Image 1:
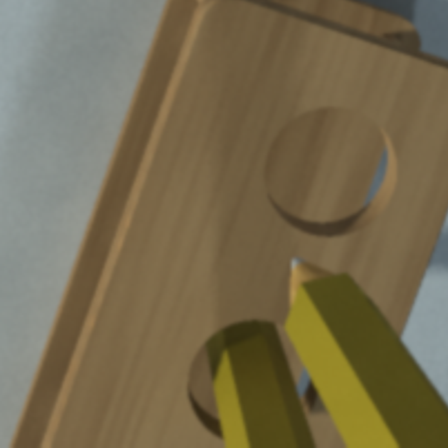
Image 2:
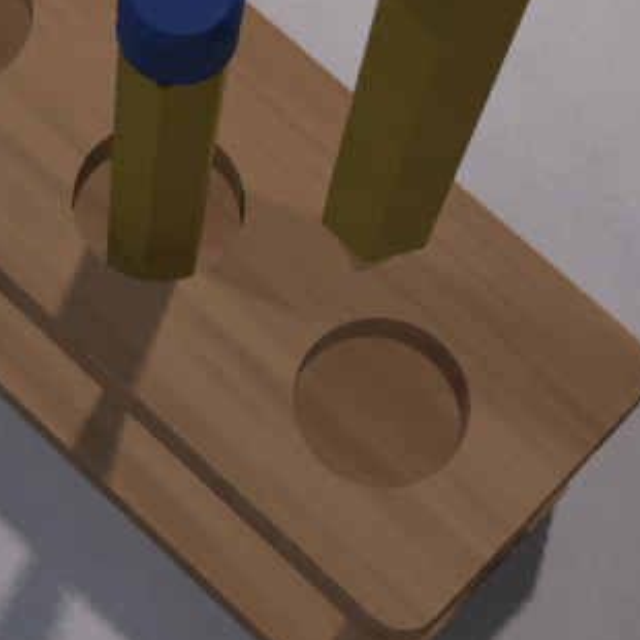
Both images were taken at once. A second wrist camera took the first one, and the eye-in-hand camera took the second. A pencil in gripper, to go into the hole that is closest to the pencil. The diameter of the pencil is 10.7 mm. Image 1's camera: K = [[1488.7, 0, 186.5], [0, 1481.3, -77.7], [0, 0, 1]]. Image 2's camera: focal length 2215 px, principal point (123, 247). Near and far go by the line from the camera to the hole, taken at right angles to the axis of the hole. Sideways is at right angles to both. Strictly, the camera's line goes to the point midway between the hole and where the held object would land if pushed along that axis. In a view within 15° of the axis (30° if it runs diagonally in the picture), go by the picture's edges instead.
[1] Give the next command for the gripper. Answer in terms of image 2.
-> Tilt the pencil's rear end 4.0° to the far side, pivoting on its leading end. Move the pencil 6.9 mm right and 6.7 mm to the near side. Then push it straight in.
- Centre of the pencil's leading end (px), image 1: (296, 261)
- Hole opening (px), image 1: (330, 172)
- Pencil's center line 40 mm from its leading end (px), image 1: (382, 400)
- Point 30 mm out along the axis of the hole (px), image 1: (374, 246)
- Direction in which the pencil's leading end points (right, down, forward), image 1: [-0.14, -0.11, 0.98]
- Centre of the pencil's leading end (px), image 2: (358, 267)
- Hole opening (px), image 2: (381, 401)
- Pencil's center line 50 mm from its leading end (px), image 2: (425, 69)
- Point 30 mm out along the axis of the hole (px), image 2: (428, 300)
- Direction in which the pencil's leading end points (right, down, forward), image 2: [0.00, 0.30, 0.95]
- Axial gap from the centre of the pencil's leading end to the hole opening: 14.3 mm
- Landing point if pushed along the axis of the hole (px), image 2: (341, 317)
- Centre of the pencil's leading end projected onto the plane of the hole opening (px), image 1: (281, 225)
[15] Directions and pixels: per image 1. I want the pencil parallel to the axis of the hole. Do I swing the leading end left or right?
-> Right
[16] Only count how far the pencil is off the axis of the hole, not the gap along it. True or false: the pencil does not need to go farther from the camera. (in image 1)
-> True
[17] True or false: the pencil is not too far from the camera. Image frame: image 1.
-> False
